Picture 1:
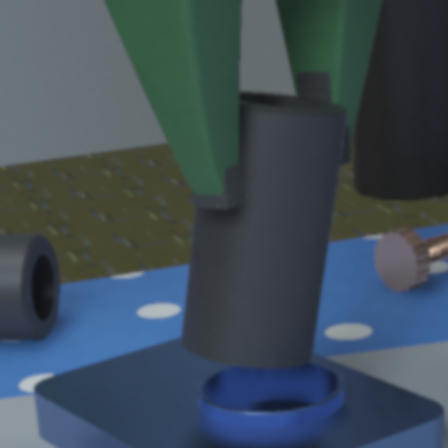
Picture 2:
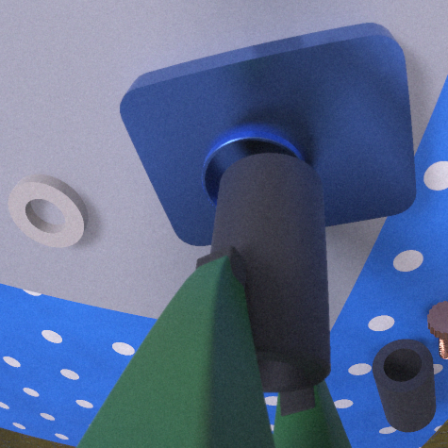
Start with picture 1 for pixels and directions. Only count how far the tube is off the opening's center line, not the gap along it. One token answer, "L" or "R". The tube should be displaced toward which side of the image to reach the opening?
R
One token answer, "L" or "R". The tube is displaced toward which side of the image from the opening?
L
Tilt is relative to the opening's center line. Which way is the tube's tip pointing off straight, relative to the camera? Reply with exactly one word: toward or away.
toward
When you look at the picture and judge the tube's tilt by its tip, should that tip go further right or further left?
The tip should go further right.
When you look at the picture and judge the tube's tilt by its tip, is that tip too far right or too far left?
The tip is too far left.
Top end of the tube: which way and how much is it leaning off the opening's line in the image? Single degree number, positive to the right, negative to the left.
10°
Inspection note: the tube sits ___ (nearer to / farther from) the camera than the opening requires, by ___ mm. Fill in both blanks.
Farther from, 4.9 mm
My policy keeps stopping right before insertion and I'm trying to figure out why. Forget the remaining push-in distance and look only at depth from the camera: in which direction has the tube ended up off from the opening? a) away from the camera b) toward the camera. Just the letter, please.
a
